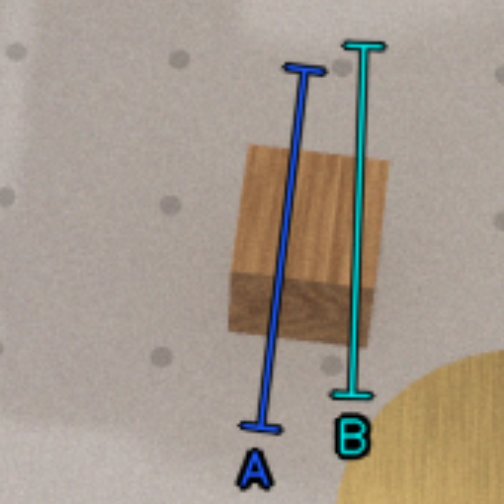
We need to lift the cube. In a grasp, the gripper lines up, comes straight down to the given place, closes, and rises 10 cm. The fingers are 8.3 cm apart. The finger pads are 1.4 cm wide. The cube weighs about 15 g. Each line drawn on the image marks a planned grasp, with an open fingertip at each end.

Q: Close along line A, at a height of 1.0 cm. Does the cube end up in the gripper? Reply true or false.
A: true
